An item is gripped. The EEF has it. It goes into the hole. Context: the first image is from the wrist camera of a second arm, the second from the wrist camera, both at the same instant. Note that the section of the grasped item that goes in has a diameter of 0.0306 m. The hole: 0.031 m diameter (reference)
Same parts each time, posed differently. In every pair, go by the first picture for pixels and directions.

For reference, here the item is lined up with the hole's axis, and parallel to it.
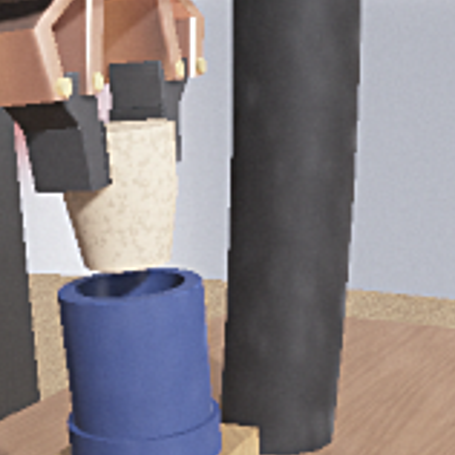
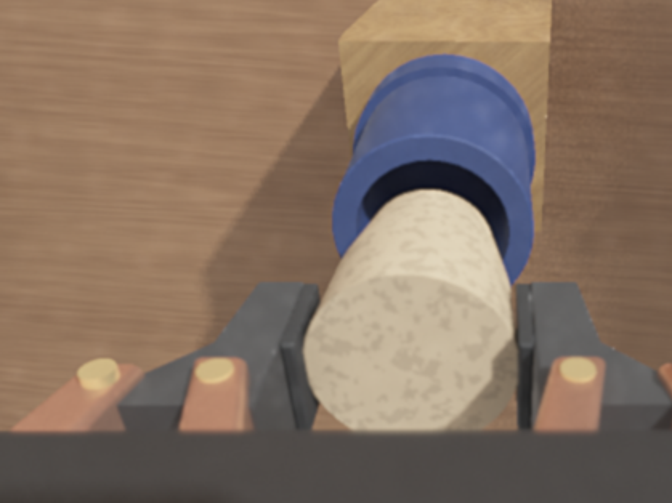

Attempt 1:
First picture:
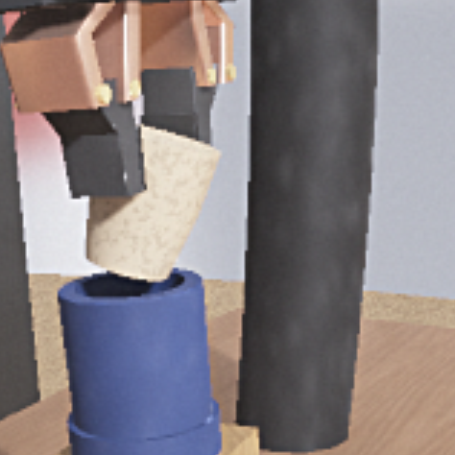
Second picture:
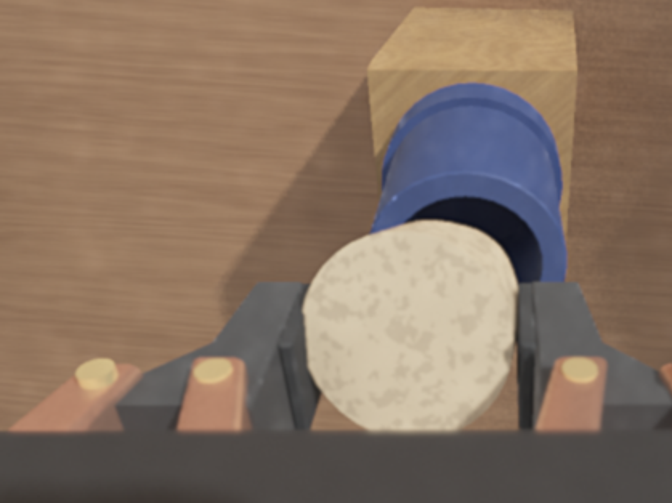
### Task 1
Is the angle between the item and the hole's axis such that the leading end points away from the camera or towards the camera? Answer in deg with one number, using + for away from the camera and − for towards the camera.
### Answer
2
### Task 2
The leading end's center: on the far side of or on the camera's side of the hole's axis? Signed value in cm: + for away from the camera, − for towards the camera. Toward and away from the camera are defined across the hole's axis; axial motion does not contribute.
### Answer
0.29
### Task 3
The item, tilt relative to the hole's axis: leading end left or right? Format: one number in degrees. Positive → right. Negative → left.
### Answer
-20
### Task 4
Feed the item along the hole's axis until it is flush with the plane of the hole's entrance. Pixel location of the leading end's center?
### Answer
[128, 281]

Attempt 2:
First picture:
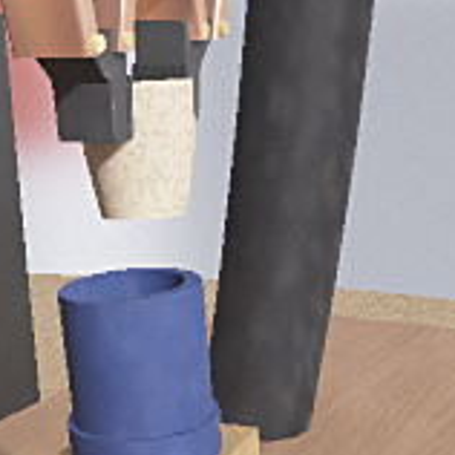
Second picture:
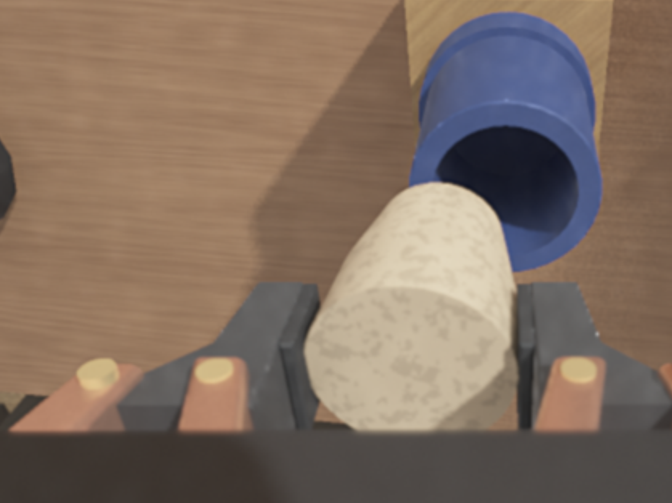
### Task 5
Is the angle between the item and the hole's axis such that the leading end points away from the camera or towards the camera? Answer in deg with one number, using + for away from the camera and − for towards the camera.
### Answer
-2
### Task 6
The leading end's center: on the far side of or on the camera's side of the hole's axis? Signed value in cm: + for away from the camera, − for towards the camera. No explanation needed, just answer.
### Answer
1.08
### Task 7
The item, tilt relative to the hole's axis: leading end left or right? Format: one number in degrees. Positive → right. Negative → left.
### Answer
-2
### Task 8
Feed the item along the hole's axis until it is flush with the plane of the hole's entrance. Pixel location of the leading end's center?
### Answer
[149, 273]

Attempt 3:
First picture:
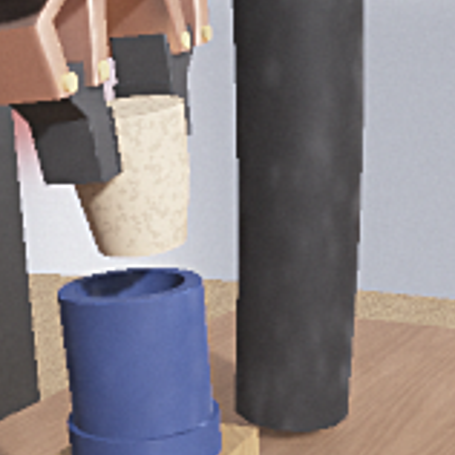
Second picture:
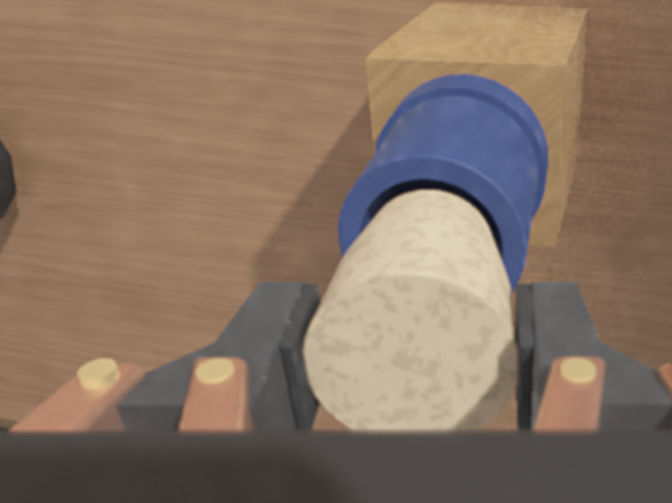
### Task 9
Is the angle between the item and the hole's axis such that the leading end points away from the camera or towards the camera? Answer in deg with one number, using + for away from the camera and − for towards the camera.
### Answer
6
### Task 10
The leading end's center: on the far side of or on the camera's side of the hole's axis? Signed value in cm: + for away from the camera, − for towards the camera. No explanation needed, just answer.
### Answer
-0.54
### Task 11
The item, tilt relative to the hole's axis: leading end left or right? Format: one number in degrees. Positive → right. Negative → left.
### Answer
3
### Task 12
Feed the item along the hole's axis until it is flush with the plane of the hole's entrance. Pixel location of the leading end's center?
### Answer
[146, 286]
